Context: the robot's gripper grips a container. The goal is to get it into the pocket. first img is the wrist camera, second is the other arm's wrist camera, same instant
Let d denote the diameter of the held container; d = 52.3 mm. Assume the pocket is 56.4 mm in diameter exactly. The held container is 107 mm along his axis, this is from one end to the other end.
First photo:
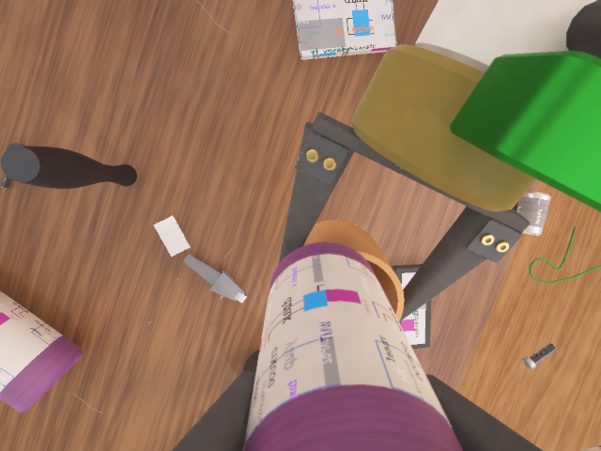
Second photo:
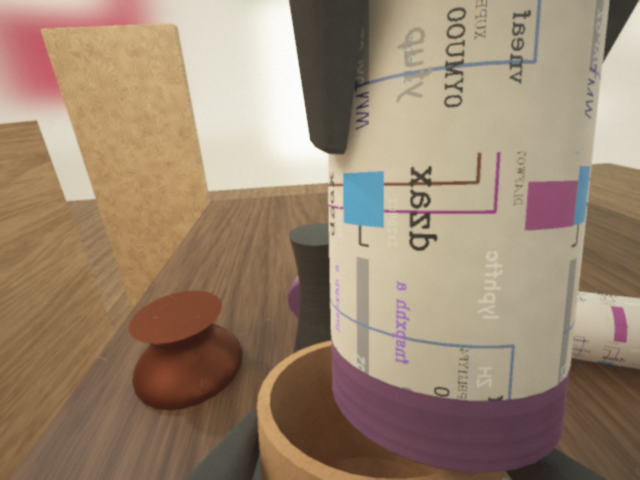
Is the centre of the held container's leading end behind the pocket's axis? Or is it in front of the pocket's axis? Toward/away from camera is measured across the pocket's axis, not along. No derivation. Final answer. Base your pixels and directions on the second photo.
in front

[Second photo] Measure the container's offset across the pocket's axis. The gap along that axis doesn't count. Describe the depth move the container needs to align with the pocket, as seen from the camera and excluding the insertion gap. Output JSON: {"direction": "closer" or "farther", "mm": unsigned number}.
{"direction": "farther", "mm": 1.8}
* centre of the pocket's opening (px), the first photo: (343, 306)
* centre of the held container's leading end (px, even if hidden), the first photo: (322, 289)
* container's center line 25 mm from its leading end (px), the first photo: (327, 319)
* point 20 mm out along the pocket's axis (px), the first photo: (349, 330)
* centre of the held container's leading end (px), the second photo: (435, 392)
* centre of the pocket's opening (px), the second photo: (374, 389)
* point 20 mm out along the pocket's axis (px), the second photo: (374, 319)
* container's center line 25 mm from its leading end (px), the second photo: (439, 297)
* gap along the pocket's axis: 2.6 mm
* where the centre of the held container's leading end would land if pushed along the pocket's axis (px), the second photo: (435, 401)
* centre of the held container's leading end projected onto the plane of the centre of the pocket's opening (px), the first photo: (322, 287)

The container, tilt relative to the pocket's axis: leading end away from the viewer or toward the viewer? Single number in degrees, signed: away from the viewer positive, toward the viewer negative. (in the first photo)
0
